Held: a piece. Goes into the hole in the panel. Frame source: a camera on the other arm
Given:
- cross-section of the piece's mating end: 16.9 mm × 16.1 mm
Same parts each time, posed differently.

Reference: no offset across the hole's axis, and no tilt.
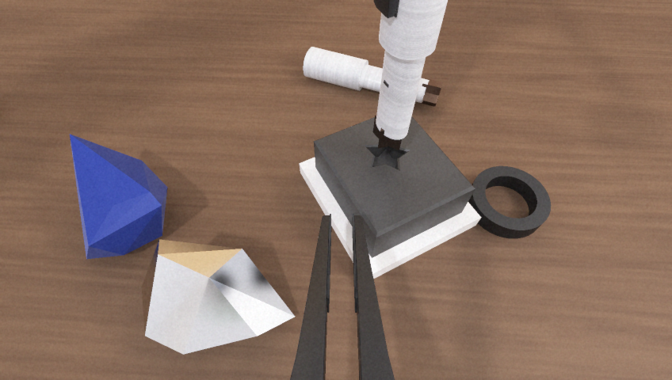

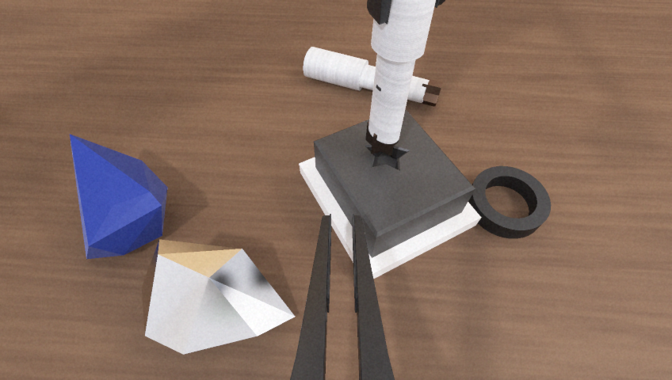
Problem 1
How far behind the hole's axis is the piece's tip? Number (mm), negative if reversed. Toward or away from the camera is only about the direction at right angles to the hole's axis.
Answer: +1

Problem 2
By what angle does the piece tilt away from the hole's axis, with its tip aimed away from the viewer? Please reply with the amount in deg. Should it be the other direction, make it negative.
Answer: -6
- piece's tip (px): (381, 145)
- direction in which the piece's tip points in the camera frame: [-0.02, 0.62, 0.79]

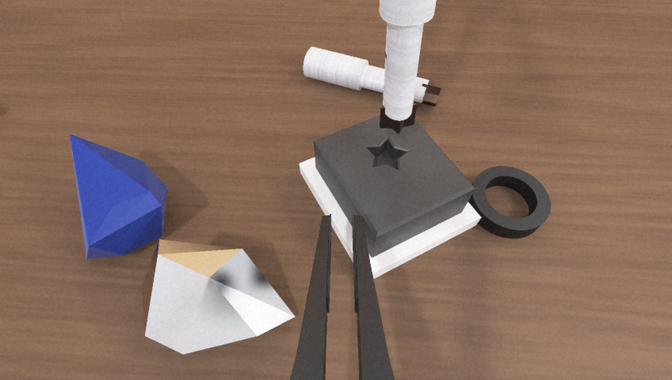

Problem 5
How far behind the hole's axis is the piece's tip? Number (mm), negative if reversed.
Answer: +6

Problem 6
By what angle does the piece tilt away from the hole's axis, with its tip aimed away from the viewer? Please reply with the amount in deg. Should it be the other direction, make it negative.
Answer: -5
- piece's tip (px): (395, 122)
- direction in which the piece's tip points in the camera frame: [0.06, 0.61, 0.79]

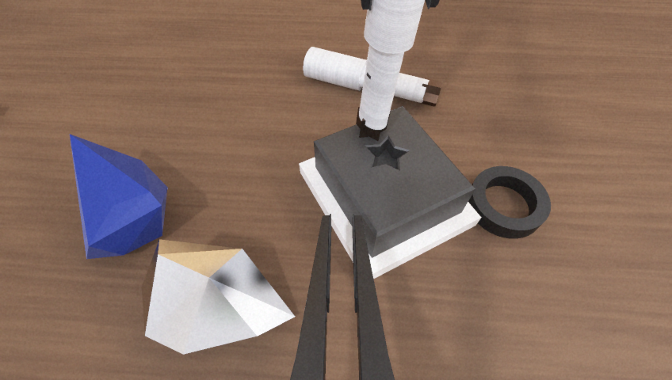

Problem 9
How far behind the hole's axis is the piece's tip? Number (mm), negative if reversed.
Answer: +14

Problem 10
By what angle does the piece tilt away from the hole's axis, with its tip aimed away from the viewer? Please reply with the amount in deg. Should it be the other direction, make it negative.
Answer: -3
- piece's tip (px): (370, 130)
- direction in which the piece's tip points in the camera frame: [-0.06, 0.57, 0.82]

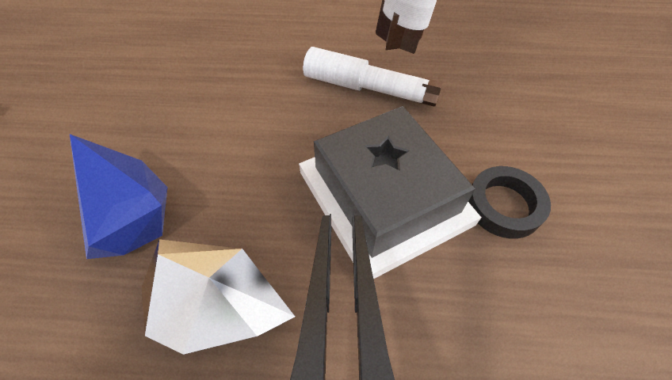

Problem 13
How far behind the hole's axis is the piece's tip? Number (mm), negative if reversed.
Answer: -5

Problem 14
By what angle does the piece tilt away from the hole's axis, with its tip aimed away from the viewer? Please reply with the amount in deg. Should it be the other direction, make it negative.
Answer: -5
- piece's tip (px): (398, 41)
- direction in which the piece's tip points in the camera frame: [-0.11, 0.59, 0.80]

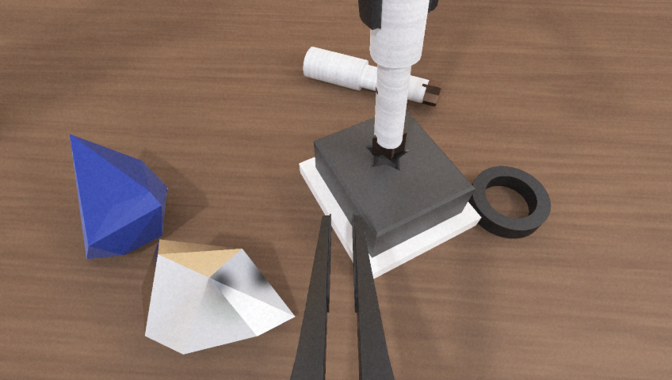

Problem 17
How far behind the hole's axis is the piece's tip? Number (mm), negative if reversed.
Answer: +1

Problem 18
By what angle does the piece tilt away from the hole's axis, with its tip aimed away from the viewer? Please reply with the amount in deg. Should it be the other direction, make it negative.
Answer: -5
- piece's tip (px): (386, 149)
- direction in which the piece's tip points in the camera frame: [0.05, 0.62, 0.79]

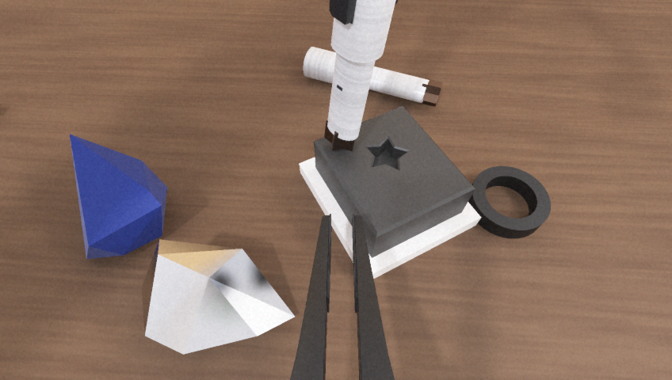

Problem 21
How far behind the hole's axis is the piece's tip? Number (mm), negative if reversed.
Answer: +3

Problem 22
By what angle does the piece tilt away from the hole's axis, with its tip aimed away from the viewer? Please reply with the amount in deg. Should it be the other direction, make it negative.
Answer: -5
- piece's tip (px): (340, 141)
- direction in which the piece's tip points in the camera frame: [-0.11, 0.59, 0.80]

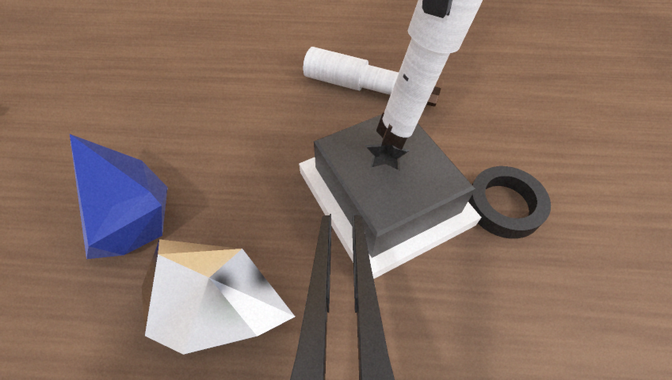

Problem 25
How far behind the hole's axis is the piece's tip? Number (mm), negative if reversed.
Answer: +3

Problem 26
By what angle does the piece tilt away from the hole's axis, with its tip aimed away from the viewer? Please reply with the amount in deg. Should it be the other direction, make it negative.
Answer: -8
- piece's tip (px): (391, 138)
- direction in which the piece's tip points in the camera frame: [-0.19, 0.61, 0.77]
